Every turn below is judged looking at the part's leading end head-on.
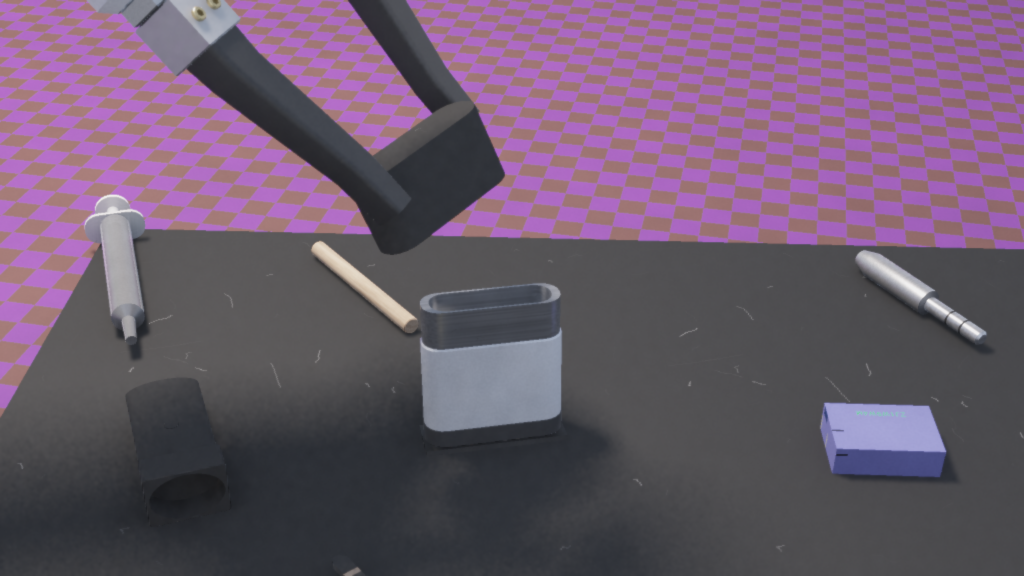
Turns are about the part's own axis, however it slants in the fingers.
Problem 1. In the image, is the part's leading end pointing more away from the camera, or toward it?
Away

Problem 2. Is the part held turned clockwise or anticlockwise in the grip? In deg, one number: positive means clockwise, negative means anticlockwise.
-26

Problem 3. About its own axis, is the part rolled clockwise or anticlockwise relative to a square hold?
Anticlockwise
